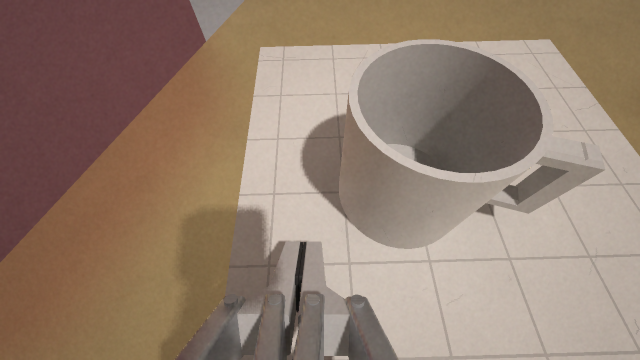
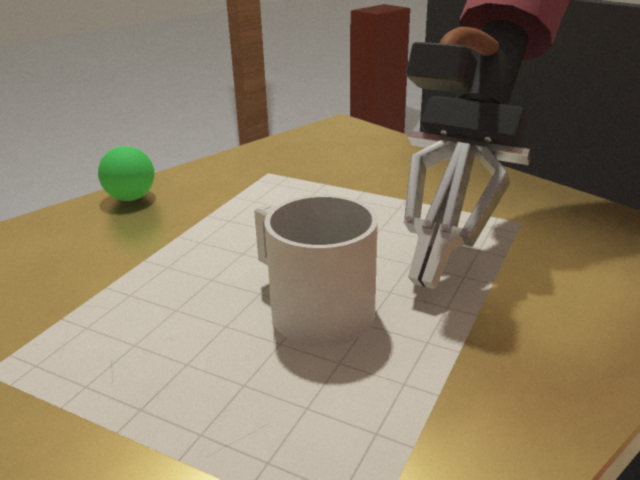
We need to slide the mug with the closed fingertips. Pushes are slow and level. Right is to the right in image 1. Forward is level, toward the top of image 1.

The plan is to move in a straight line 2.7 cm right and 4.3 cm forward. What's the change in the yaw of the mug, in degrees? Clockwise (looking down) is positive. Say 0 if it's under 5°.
18
